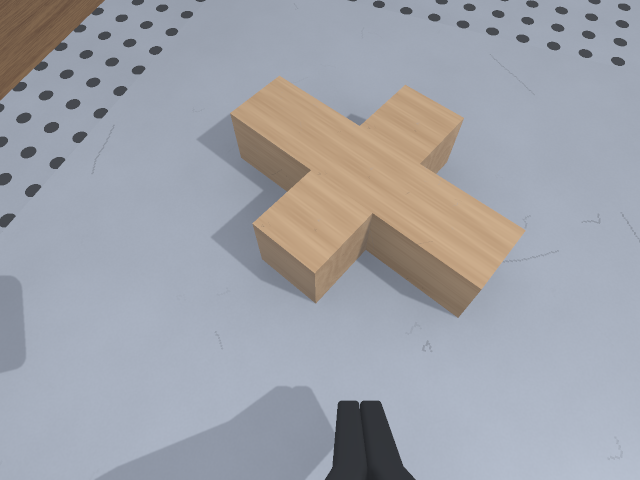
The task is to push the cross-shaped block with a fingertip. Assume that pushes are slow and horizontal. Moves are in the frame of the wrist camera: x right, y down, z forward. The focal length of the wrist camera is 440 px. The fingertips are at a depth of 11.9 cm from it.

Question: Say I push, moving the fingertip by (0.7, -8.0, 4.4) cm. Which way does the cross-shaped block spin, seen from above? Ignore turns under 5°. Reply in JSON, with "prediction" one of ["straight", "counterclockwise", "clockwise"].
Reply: {"prediction": "straight"}

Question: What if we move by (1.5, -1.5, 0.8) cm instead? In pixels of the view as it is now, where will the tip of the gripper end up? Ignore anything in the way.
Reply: (409, 365)
